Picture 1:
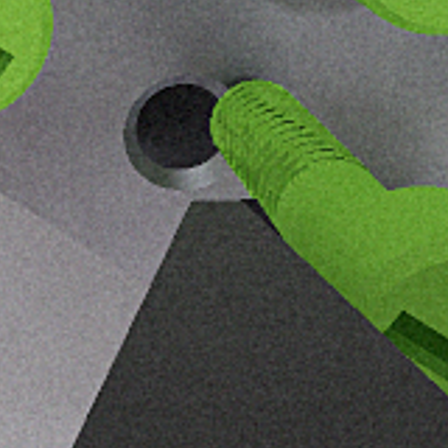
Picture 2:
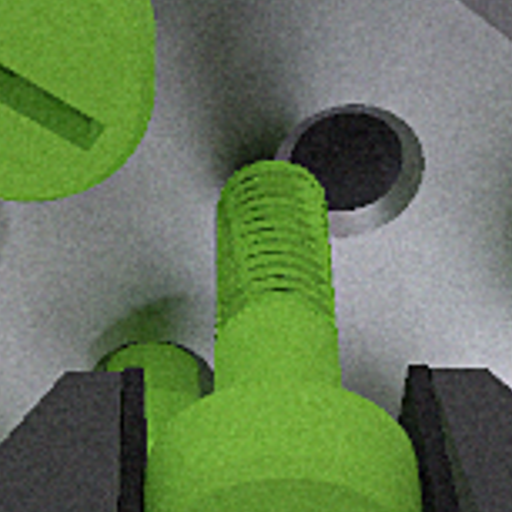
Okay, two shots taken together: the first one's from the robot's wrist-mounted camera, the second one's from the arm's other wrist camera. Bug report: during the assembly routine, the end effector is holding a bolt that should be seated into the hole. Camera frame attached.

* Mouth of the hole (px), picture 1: (185, 133)
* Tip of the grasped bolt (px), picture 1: (253, 121)
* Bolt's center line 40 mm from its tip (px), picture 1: (406, 302)
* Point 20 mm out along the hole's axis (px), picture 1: (228, 207)
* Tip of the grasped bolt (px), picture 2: (271, 206)
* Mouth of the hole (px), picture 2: (347, 173)
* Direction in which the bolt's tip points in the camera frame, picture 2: [0.02, -0.74, 0.67]
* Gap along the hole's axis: 2 mm
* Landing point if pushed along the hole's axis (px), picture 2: (270, 194)
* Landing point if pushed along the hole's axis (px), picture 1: (248, 114)

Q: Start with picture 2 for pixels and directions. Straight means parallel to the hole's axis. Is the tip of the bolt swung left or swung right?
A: It's swung right.

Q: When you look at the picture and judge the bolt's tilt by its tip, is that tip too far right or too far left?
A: The tip is too far right.

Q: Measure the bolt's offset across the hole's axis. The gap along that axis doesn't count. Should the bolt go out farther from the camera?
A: No

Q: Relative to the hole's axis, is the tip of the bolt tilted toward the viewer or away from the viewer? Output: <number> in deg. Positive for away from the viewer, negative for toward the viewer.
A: 1

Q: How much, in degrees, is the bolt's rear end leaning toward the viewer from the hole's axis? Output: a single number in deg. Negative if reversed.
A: 1

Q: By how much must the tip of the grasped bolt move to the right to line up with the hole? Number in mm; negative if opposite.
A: 8

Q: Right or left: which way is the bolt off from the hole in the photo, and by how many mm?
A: Left, 8 mm

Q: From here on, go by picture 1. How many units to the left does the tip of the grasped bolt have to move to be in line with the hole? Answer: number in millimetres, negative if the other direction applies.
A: 8

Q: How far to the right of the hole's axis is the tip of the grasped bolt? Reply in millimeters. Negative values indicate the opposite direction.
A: 8

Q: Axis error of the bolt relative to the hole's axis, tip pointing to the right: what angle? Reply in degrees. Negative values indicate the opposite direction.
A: -2

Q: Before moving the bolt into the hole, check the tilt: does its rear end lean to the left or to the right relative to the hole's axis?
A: Right

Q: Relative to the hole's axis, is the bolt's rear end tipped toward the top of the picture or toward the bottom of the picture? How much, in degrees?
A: 0°

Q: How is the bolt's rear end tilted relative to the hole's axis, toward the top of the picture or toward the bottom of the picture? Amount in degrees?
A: 0°
